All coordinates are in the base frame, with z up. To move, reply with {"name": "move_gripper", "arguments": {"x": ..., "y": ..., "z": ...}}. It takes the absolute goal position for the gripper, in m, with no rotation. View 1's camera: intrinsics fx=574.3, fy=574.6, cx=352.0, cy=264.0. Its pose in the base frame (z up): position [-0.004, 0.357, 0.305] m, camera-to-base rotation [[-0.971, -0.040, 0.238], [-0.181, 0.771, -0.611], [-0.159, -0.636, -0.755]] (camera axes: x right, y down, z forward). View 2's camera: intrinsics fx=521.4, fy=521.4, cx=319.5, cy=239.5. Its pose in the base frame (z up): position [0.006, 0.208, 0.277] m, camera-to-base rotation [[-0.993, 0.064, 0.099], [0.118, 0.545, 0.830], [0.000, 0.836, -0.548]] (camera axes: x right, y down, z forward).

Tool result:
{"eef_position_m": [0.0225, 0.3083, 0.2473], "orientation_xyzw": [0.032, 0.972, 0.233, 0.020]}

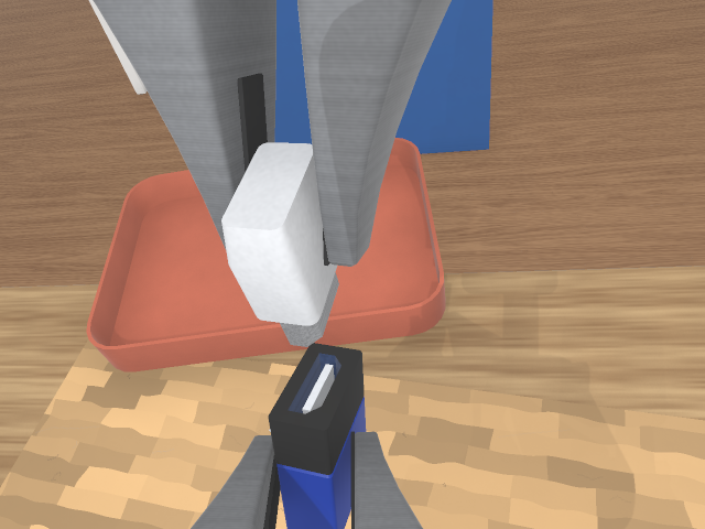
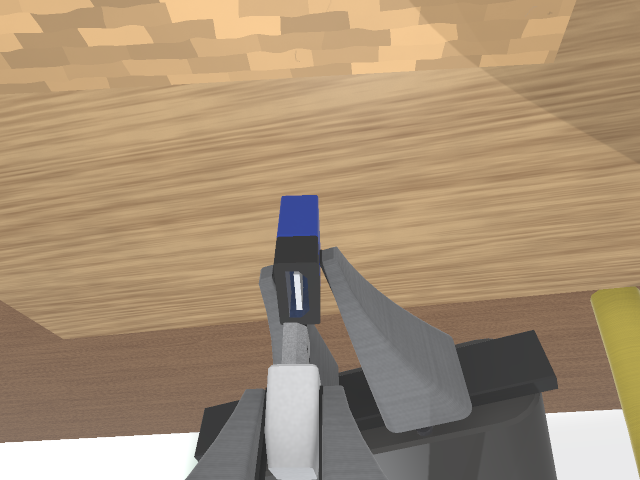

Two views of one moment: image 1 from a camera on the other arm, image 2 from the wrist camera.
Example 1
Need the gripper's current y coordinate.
0.3083 m
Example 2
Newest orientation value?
[0.032, 0.972, 0.233, 0.020]
